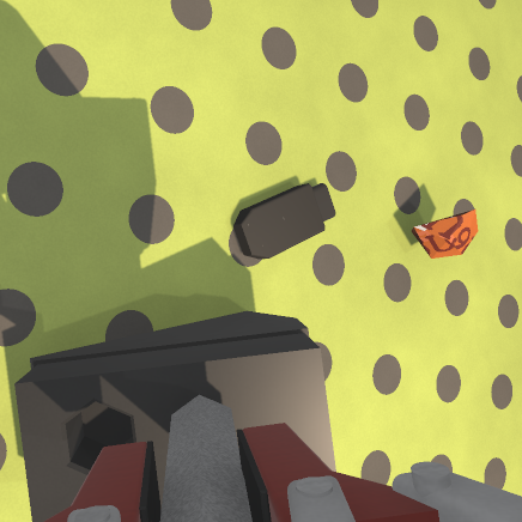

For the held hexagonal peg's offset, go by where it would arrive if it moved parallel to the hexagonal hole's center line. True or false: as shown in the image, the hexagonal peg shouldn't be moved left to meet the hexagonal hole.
False

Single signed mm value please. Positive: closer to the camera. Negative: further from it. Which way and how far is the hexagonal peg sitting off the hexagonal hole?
11.4

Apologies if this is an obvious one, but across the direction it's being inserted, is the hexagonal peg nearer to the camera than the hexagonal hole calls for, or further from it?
nearer

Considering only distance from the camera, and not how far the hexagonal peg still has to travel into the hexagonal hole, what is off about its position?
It is too close to the camera

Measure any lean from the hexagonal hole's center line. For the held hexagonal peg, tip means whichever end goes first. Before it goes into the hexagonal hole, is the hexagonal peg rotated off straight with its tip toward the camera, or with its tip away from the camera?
It's rotated with its tip toward the camera.

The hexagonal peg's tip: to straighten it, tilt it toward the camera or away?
Away, by 2°.

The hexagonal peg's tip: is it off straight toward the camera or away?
Toward, by 2°.
